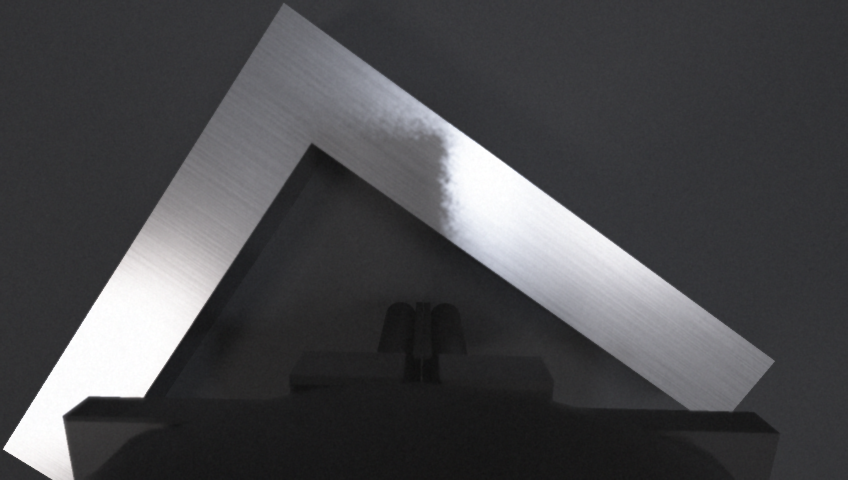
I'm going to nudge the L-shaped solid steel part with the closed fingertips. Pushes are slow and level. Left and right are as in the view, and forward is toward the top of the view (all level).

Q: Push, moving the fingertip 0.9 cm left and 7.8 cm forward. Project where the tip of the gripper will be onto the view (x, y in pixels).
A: [384, 21]

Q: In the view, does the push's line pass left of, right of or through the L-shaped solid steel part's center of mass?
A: Right of it

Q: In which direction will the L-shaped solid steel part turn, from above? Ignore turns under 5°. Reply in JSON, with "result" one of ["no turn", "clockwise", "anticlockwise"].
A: {"result": "anticlockwise"}
